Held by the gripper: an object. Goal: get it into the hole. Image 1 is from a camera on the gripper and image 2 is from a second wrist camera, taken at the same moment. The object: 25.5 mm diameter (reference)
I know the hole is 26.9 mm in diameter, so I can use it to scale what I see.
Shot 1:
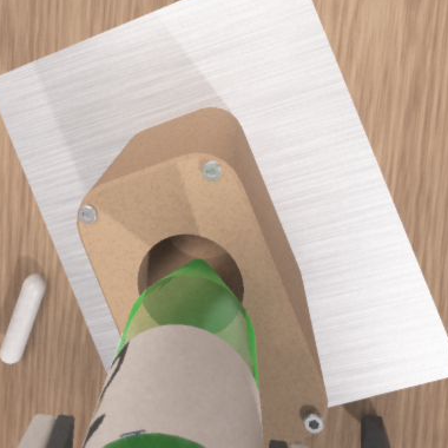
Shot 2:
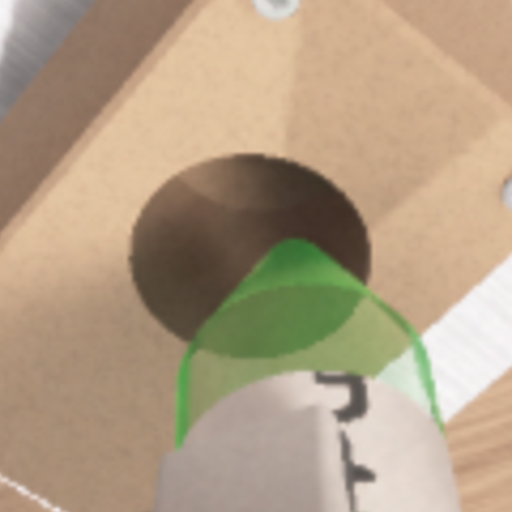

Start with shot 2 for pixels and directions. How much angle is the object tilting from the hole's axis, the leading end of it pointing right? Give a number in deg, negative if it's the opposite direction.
-3
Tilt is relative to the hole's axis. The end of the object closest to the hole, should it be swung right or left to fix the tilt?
It should be swung right.
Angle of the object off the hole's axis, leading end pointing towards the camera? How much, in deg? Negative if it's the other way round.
0
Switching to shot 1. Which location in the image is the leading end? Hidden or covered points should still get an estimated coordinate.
(198, 271)
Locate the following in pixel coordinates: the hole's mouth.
(189, 286)
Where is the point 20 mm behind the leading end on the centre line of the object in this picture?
(191, 329)
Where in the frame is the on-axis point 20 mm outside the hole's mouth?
(177, 352)
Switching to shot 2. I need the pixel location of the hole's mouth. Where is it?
(249, 261)
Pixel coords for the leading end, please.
(293, 264)
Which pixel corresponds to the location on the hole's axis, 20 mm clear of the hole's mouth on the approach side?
(243, 371)
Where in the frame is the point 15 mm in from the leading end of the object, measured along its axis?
(300, 344)
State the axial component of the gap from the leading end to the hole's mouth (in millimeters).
0.3
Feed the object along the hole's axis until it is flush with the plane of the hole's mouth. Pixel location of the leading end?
(293, 262)
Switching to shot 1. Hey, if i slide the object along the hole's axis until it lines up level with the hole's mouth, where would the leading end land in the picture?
(199, 270)
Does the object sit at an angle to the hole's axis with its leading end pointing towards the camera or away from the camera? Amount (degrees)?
3 degrees away
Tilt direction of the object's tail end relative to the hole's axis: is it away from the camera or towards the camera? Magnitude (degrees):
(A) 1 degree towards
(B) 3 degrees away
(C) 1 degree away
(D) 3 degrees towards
D
